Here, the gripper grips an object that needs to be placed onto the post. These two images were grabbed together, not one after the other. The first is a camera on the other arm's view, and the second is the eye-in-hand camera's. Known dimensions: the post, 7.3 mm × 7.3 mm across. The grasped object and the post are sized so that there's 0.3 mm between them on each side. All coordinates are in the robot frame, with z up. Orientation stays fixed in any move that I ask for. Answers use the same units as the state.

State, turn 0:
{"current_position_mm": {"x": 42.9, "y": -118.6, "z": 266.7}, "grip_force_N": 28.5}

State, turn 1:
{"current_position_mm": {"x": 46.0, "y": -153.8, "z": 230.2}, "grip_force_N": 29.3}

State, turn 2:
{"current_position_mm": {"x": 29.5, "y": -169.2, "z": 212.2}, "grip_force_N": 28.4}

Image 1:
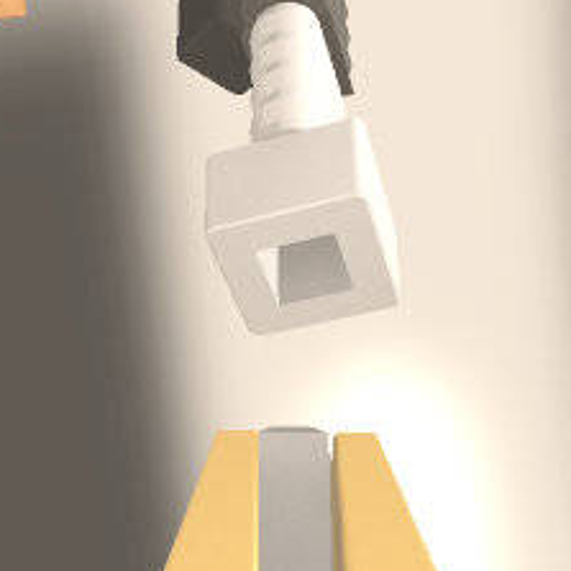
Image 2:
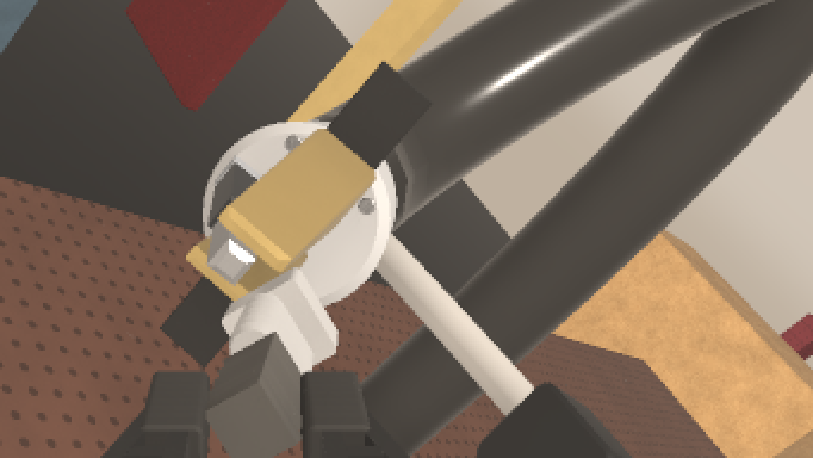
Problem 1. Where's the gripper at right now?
{"x": 29.5, "y": -169.2, "z": 212.2}
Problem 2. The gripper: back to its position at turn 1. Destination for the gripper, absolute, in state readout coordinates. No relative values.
{"x": 46.0, "y": -153.8, "z": 230.2}
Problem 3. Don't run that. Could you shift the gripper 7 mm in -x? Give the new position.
{"x": 22.5, "y": -169.2, "z": 212.2}
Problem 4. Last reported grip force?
28.4 N
